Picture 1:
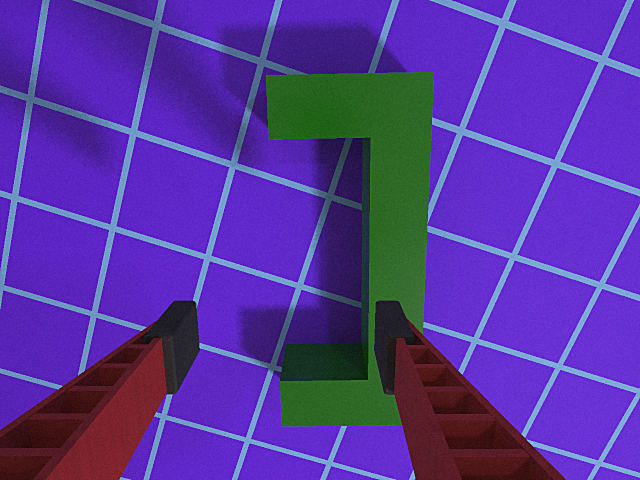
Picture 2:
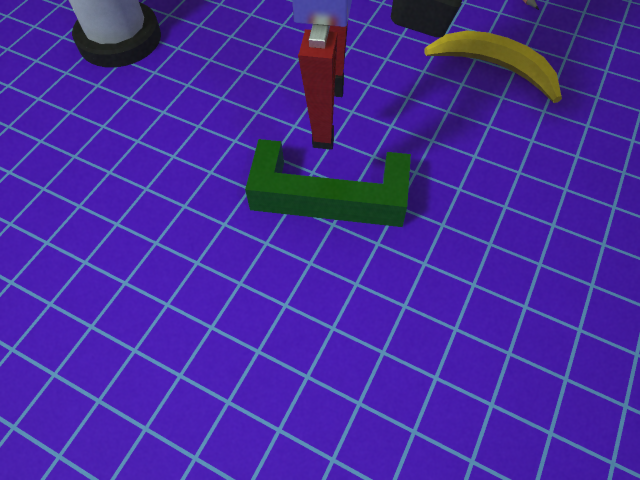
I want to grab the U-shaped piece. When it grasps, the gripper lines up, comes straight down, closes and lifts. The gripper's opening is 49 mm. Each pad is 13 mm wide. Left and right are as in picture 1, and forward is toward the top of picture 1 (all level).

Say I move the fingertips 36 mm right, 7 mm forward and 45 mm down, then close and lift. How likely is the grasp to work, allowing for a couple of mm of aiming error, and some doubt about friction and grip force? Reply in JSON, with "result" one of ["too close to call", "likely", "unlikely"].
{"result": "likely"}

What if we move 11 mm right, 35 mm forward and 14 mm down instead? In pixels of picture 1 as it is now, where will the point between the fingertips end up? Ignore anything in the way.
[326, 193]

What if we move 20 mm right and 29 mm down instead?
[352, 289]

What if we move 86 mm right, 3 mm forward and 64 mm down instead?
[506, 253]

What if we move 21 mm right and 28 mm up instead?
[372, 382]

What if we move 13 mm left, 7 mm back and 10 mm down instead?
[247, 332]

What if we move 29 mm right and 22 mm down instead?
[381, 297]
